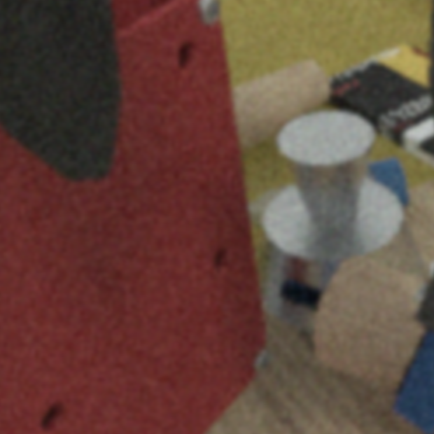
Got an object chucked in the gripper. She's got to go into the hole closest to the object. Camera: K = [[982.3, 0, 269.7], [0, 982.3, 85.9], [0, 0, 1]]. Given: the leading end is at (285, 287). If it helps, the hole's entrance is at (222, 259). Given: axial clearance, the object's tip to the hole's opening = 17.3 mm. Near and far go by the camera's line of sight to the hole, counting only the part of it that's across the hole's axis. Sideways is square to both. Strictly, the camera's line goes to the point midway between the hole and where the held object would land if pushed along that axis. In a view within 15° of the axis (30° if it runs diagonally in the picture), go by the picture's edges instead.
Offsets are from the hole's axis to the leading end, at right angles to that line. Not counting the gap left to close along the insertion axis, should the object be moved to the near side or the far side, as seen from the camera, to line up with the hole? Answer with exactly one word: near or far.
near
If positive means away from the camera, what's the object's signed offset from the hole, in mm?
+7.1 mm
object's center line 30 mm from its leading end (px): (382, 324)
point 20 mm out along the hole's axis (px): (282, 283)
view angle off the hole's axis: 57.4°
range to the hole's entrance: 27.1 cm
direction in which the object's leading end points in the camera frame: [-0.81, -0.19, 0.56]
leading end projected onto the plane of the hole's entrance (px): (234, 267)
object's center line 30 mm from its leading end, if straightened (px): (383, 326)
